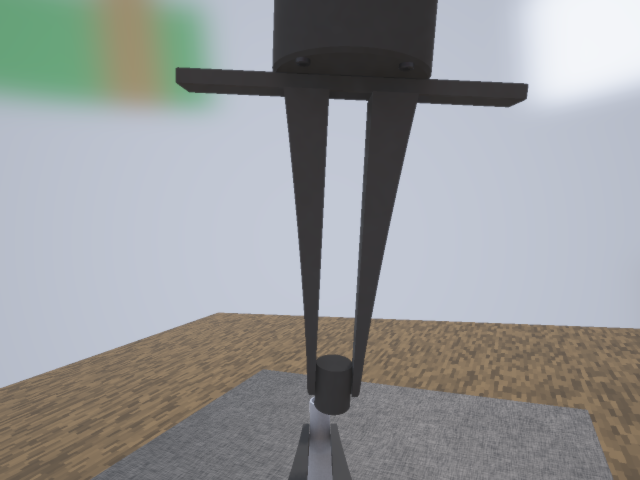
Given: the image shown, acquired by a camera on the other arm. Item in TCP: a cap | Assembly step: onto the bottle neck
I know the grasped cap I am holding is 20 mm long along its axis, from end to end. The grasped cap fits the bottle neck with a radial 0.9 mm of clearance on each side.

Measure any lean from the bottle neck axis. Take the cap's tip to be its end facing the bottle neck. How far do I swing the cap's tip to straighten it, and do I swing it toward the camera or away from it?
6°, toward the camera

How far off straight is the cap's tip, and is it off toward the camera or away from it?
6°, away from the camera

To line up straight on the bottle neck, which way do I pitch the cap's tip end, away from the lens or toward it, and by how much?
Toward the lens, 6°

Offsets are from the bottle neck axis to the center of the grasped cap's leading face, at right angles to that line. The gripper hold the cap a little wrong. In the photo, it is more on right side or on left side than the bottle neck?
Right side

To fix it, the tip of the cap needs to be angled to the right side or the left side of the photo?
It needs to be angled to the right side.

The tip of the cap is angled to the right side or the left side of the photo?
It is angled to the left side.

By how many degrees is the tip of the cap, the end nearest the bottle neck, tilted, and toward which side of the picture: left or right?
3° to the left

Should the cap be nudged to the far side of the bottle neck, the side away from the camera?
Yes

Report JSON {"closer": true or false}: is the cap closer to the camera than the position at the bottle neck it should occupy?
{"closer": true}

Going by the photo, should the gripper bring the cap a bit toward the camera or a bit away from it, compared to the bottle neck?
A bit away from the camera, 20.5 mm.
